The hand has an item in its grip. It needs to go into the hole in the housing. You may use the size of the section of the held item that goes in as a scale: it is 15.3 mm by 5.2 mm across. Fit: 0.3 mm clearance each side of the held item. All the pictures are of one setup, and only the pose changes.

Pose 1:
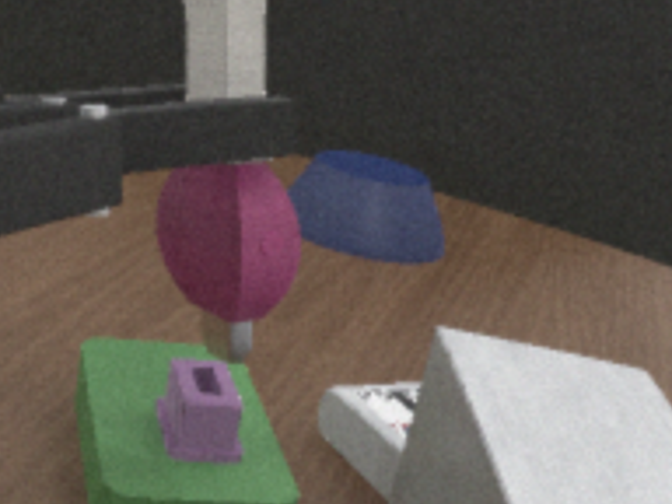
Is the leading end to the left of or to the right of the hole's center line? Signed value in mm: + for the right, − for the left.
3.1
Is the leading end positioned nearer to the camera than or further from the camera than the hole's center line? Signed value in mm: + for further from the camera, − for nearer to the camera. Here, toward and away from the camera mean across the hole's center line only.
-10.9
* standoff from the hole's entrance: 11.7 mm

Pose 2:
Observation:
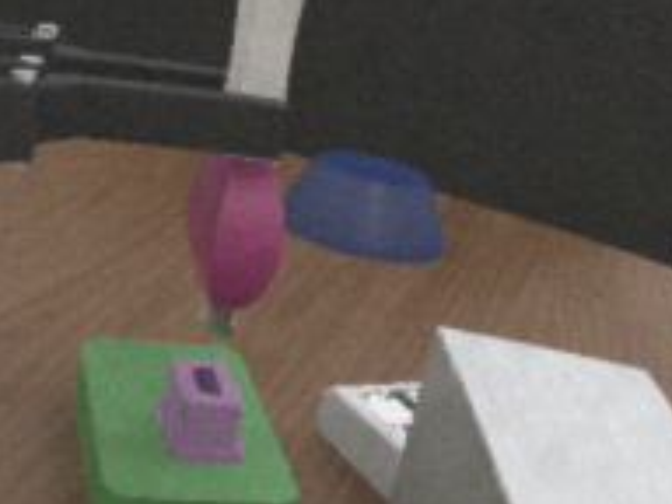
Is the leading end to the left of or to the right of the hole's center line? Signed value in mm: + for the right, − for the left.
-0.2
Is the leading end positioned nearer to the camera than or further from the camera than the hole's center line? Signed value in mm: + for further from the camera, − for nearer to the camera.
0.1
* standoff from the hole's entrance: 11.7 mm

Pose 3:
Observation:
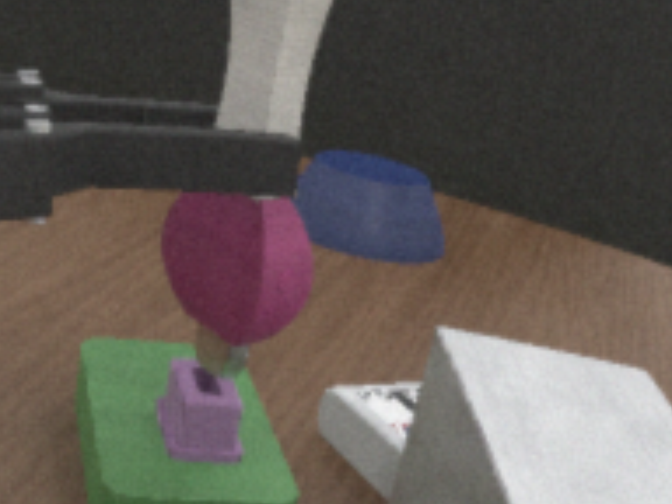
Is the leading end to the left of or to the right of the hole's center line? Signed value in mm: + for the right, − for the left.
1.5
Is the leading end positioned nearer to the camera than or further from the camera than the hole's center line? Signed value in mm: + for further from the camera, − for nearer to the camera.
-5.8
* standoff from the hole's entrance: 5.8 mm

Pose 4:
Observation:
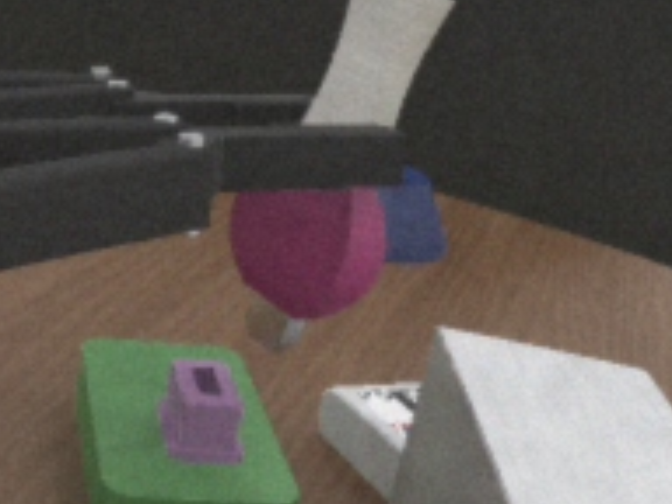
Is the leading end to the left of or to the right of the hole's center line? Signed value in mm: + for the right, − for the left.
11.5
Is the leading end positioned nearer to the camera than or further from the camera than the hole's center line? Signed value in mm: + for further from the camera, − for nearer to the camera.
3.8
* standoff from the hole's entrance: 11.3 mm

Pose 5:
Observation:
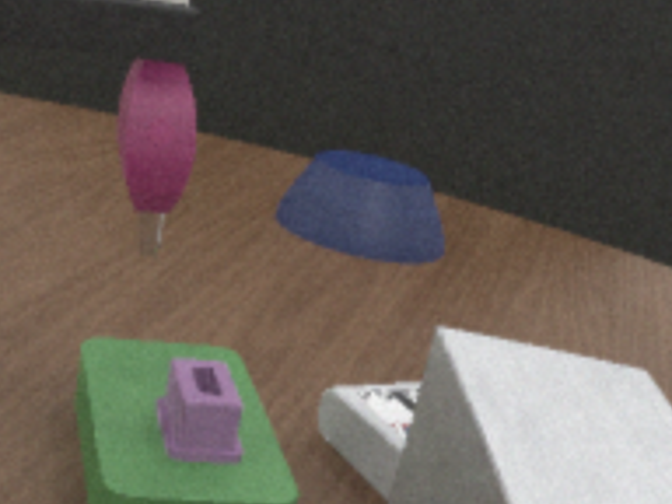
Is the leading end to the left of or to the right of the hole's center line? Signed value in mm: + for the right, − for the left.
-18.6
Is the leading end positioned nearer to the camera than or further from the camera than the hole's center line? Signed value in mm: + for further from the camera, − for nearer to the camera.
4.8
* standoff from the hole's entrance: 28.6 mm

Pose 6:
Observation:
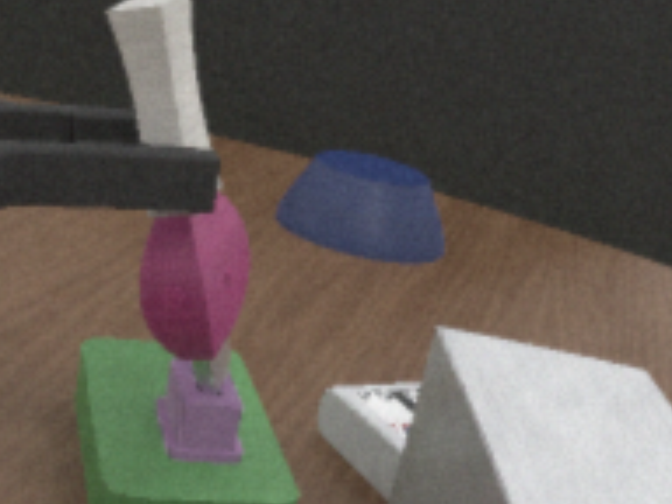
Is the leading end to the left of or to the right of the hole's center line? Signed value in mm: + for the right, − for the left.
2.2
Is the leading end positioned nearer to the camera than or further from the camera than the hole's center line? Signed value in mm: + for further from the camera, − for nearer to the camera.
-3.6
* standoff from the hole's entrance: 1.1 mm

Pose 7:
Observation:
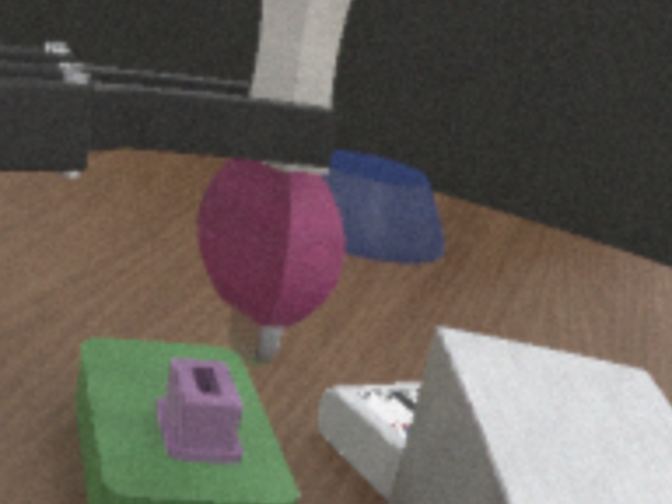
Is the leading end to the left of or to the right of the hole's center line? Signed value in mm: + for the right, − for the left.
8.6
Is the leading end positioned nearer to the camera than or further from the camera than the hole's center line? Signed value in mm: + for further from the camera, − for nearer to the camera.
-10.3
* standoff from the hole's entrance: 12.5 mm

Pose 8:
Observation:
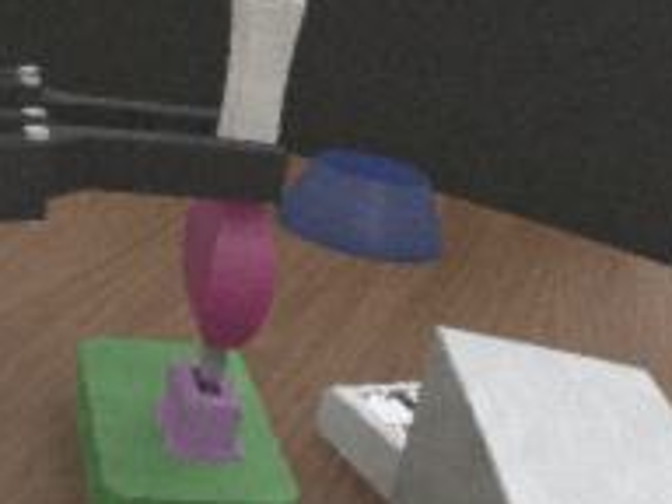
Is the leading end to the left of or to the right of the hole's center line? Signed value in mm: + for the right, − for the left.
0.0
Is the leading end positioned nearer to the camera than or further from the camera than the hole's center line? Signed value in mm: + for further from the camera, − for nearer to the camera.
0.0
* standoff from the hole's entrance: 1.8 mm
